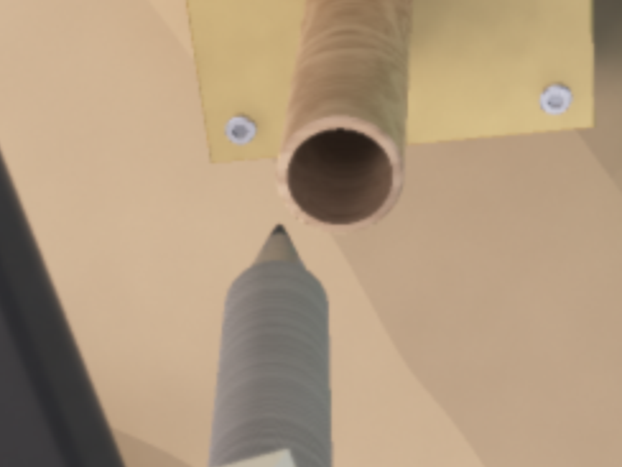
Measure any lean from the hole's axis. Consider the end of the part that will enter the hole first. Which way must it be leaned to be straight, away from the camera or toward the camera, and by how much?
Toward the camera, 7°

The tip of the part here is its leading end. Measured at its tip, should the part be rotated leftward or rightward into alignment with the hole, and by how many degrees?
Rightward, 3°

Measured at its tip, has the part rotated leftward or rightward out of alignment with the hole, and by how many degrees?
Leftward, 3°

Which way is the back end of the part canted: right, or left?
It's canted right.

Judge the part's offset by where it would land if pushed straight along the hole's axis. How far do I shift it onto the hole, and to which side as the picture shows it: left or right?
6 mm to the right

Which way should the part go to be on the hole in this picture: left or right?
right

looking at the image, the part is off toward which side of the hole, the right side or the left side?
the left side

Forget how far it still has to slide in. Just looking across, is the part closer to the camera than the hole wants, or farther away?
farther away

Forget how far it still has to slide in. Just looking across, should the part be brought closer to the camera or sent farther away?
closer
